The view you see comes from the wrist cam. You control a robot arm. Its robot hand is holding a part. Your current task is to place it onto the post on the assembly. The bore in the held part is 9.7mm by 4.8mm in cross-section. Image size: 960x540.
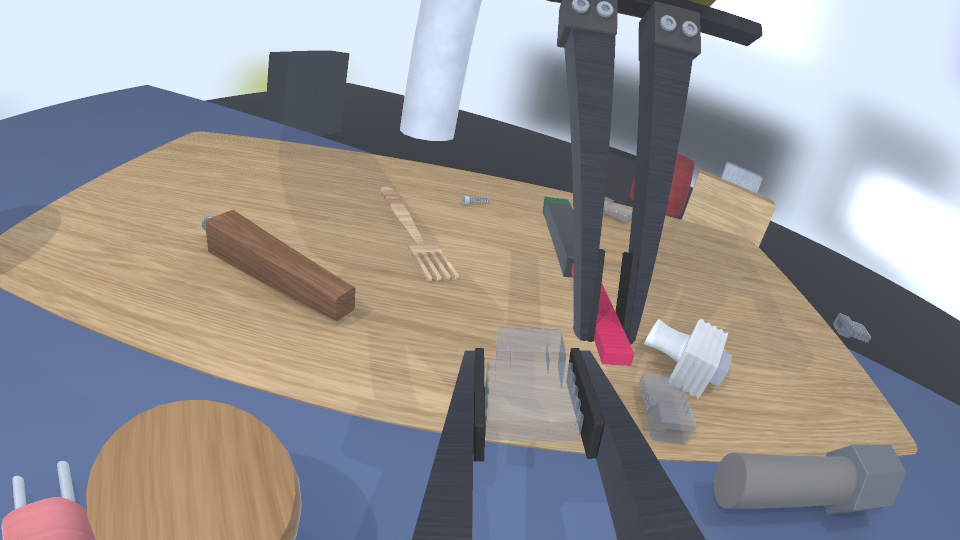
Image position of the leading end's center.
(528, 347)
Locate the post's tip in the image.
(618, 359)
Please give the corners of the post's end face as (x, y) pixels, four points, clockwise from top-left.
(605, 352), (634, 354), (630, 365), (601, 364)
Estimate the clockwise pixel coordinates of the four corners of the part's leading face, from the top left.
(497, 326), (562, 328), (557, 366), (495, 364)
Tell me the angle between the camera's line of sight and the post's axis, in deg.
37.9
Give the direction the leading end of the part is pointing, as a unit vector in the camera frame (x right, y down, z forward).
[0.05, -0.39, 0.92]
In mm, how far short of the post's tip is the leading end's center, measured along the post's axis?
2 mm
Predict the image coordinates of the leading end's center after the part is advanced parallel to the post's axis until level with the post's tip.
(527, 342)
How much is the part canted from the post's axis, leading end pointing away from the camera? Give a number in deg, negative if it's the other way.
0.7
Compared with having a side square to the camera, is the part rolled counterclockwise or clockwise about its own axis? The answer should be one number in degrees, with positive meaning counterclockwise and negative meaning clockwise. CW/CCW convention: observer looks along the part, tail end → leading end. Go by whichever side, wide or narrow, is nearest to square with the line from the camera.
-6.9
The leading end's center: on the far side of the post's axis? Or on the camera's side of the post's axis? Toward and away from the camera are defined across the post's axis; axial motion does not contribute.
camera's side
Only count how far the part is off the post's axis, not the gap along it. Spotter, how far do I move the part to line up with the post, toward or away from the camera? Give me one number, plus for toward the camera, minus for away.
-14 mm
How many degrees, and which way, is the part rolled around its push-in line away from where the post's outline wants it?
4.7° counterclockwise.
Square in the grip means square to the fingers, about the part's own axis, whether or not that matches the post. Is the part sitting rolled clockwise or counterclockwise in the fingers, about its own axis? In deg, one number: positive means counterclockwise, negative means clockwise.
0.0
